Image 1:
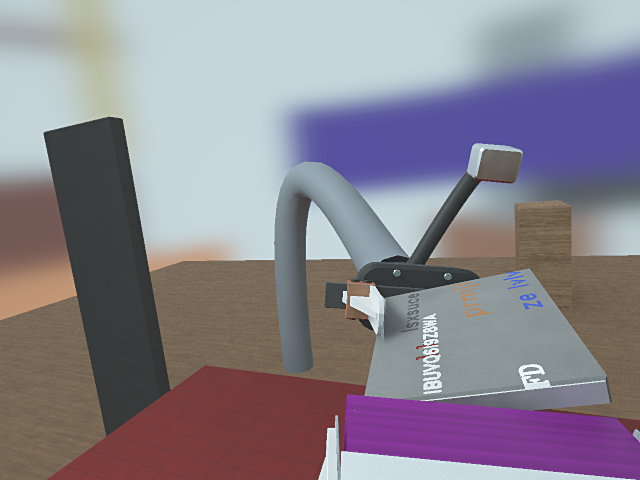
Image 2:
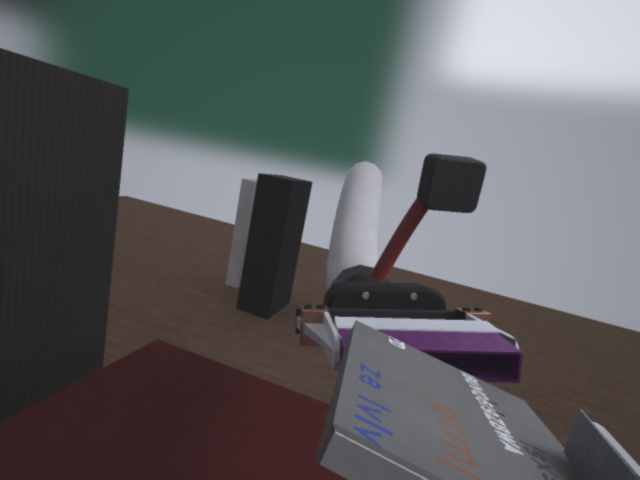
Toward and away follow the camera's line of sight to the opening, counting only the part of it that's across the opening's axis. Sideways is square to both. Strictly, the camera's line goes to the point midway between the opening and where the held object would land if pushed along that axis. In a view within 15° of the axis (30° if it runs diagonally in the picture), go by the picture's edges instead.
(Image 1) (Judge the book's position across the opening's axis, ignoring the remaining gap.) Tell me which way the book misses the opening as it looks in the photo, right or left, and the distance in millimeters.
Right, 3.4 millimeters
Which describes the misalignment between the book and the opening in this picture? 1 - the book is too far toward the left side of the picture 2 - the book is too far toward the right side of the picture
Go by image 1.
2
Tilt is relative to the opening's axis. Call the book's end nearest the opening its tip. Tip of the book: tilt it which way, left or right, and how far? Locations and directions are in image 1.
11° to the right
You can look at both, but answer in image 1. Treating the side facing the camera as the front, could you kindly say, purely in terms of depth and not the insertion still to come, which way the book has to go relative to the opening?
Toward the back
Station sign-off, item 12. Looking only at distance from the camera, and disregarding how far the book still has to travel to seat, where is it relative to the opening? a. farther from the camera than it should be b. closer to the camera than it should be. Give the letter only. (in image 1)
b
